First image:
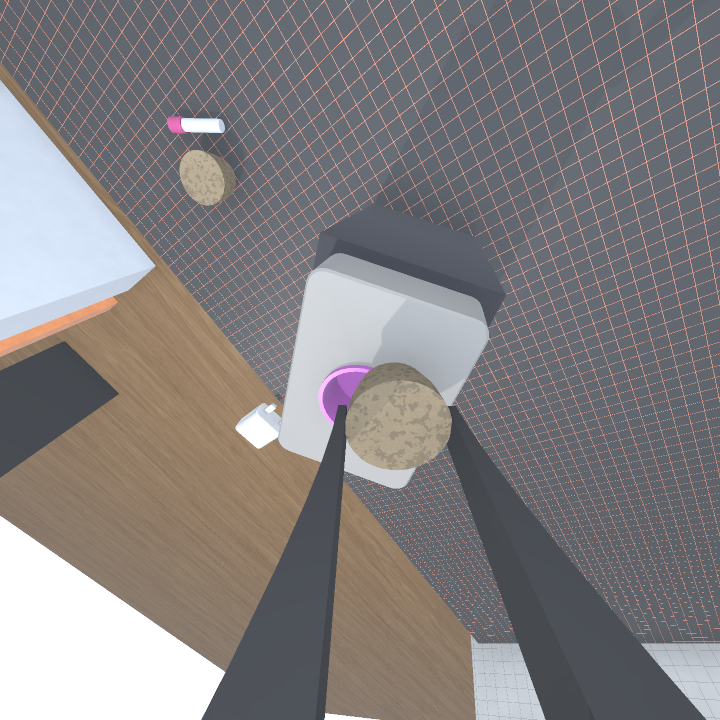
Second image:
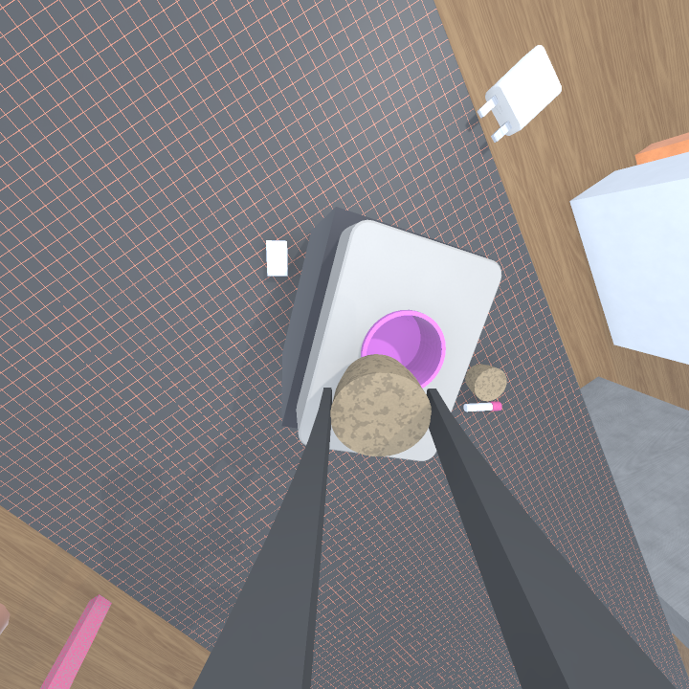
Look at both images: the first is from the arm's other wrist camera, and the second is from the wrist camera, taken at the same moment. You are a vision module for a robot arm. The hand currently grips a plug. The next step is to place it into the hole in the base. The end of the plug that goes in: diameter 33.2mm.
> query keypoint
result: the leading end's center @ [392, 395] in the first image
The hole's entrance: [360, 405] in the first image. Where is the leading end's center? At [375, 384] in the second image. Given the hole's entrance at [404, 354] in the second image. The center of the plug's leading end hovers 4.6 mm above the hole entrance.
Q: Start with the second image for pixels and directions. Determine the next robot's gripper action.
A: Tilt the plug's back end 11° to the right and 7° toward the top of the picture, pivoting on its leading end. Shift the plug 14.0 mm to the right and 10.9 mm toward the top of the picture. Then push it straight in.

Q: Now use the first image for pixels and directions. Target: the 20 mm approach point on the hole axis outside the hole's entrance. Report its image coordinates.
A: [349, 438]

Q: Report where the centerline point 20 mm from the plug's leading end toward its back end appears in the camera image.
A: [397, 424]

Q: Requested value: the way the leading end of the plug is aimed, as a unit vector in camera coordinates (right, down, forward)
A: [0.01, -0.39, 0.92]

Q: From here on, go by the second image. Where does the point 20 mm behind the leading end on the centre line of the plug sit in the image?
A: [380, 413]

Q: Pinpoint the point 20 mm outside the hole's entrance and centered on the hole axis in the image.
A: [425, 370]

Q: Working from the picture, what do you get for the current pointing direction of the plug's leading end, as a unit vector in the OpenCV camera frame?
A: [0.01, -0.39, 0.92]

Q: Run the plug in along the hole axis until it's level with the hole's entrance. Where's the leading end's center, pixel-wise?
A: [372, 380]

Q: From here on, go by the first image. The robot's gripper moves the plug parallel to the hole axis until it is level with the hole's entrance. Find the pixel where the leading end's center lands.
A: [394, 388]
